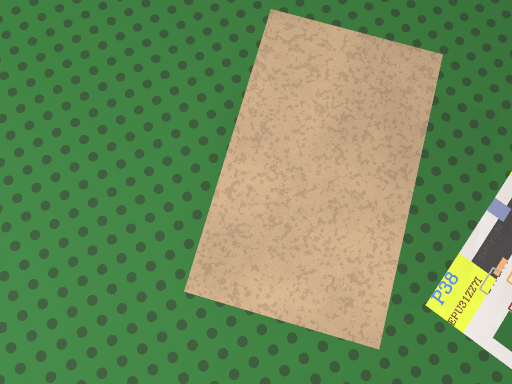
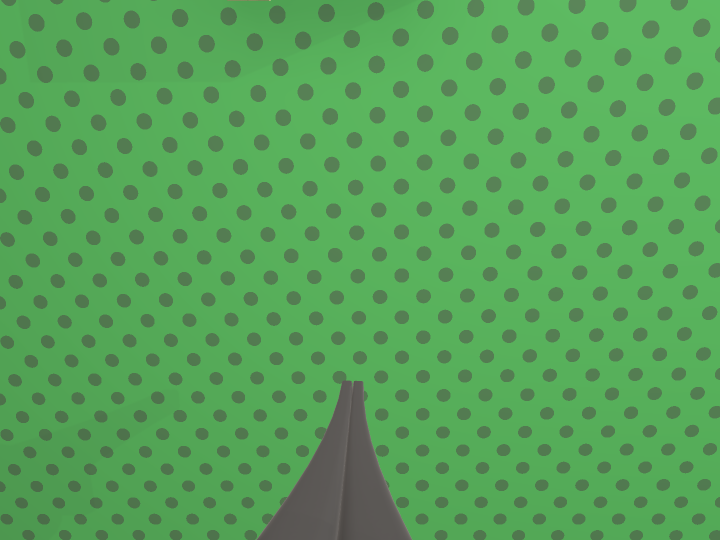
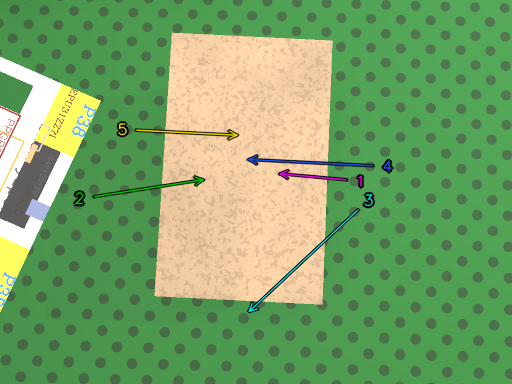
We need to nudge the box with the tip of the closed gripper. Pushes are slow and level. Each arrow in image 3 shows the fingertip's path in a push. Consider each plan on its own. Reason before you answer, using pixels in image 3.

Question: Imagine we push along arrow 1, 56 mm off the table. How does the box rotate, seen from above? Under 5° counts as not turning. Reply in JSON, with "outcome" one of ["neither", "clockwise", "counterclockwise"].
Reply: Center of mass: (247, 174)
Path: (346, 179) to (279, 173)
Looking along the push, its line passes 1 mm right of the center of mass.
That leaves almost no lever to turn it.
Answer: {"outcome": "neither"}

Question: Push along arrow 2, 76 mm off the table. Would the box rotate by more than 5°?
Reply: Center of mass: (247, 174)
Path: (93, 196) to (203, 179)
Looking along the push, its line passes 3 mm right of the center of mass.
That leaves almost no lever to turn it.
Answer: No.
